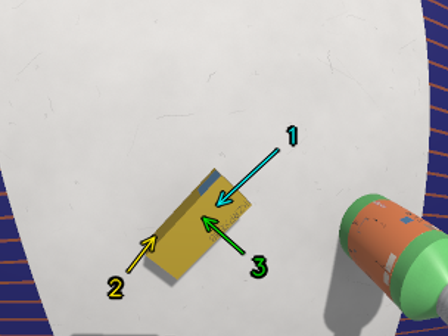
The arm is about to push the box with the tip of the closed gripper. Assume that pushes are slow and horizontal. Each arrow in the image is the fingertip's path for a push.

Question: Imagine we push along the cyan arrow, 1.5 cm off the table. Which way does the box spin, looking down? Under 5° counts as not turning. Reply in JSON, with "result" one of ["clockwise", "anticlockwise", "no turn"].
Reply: {"result": "no turn"}
